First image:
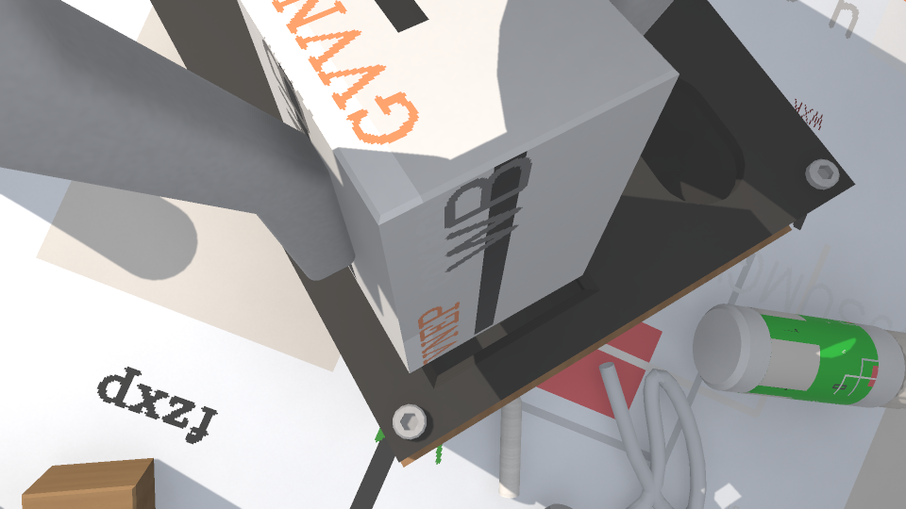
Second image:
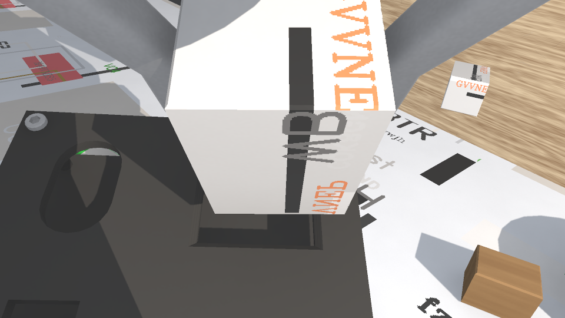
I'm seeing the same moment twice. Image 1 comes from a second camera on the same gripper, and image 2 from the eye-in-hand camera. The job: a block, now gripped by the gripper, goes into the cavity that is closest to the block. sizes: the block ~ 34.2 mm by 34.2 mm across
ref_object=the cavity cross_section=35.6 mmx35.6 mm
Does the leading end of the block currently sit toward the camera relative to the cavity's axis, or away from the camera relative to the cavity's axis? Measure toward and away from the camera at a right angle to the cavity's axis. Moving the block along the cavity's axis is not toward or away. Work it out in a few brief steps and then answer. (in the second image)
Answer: The second image: tip at (280, 156), cavity at (258, 189)
The first image: tip at (447, 244), cavity at (468, 256)
Let g be the gap along the axis, d the offset away from the second image's camera, and s the offset to the right in the second image
s ≈ 5.6 mm
In the second image it looks 9.7 mm out along the axis: 0.5 g + 0.87 d - 0.04 s = 9.7
In the first image it looks 1.4 mm out along the axis: 0.27 g - 0.77 d - 0.57 s = 1.4
Solving: g = 18.8 mm, d = 0.6 mm
So: away
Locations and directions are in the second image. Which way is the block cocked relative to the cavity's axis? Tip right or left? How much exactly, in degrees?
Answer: right, 4°
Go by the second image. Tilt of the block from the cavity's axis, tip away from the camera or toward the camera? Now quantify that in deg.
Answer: away, 9°
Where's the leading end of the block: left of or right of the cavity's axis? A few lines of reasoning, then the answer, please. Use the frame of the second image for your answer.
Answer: Tip at (280, 156), cavity at (258, 189)
Gap along the axis ≈ 18.8 mm
Pushed straight in, it lands at (275, 189)
Its miss has a component of 17.3 px right
Scale that way ≈ 3.1 px/mm
Offset = 17.3 / 3.1 = 5.6 mm
So: right
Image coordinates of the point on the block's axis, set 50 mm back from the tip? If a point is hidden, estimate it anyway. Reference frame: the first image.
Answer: (447, 36)
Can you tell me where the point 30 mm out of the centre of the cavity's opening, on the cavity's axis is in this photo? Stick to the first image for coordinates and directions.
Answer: (477, 207)
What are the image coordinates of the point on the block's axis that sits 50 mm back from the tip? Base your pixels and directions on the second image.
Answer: (280, 27)
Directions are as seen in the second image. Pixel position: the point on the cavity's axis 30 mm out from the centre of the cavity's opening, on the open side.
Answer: (261, 131)
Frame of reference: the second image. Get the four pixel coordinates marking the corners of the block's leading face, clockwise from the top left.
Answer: (225, 106), (335, 107), (342, 212), (217, 212)
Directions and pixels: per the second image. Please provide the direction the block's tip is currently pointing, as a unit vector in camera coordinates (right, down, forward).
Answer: [-0.01, 0.43, 0.90]
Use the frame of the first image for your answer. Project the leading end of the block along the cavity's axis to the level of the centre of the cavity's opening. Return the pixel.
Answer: (446, 270)
